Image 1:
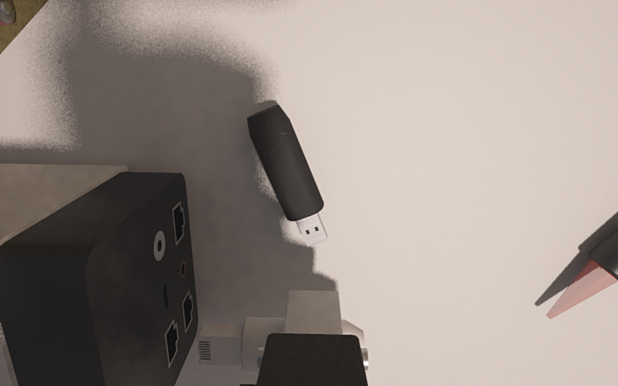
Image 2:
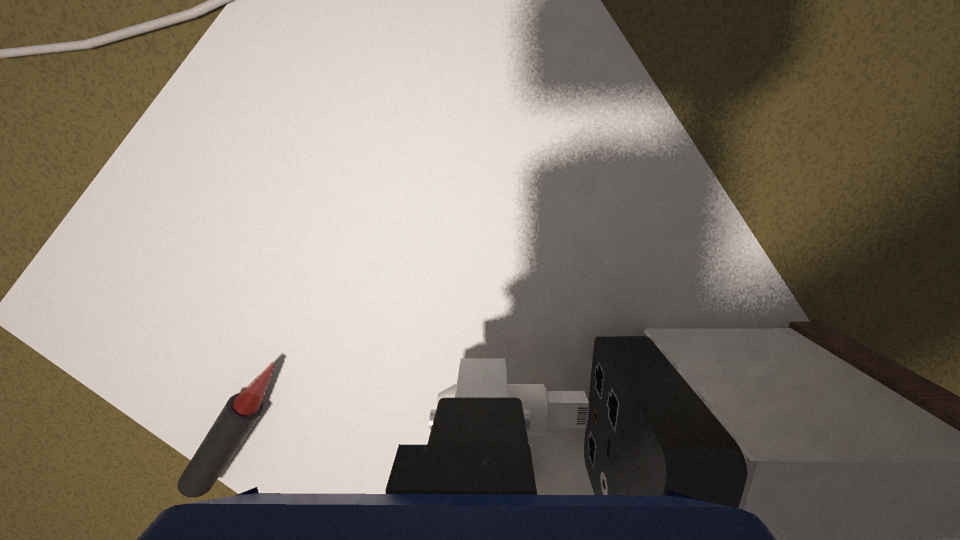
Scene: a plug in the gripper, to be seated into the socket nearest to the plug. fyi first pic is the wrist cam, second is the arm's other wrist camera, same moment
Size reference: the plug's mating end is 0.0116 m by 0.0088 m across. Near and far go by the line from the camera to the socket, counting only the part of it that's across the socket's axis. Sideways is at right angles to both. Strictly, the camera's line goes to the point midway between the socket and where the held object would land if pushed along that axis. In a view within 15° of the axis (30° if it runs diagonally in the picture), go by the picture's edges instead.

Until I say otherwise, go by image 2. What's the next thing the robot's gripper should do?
It's lined up and straight, so guide it straight in.

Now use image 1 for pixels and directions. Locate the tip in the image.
[200, 343]

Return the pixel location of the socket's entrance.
[171, 343]

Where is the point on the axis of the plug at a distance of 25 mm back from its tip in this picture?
[273, 345]

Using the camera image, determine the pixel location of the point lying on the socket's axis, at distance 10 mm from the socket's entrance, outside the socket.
[200, 343]

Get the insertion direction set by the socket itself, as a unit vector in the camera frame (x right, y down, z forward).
[-1.00, -0.02, 0.02]

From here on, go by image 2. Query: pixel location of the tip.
[585, 409]

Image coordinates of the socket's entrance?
[613, 409]

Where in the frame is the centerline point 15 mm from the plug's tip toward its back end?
[545, 409]

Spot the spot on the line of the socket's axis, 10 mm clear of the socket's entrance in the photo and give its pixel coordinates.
[586, 409]

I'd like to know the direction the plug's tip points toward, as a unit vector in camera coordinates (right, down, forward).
[1.00, 0.00, -0.02]

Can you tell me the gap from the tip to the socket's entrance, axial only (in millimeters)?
10.2

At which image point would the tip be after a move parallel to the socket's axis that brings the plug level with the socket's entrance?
[613, 409]

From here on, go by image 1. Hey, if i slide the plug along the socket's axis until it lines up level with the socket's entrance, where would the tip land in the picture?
[171, 343]
